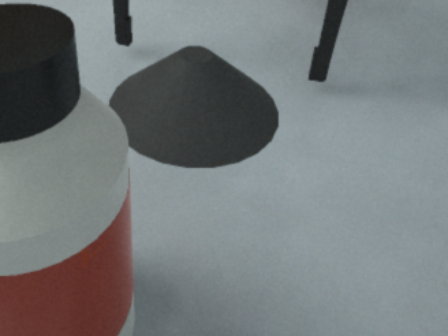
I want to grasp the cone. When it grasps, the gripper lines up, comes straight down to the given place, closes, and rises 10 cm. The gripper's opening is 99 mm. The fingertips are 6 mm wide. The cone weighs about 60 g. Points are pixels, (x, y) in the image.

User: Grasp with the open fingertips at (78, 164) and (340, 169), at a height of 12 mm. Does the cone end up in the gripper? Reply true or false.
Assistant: false
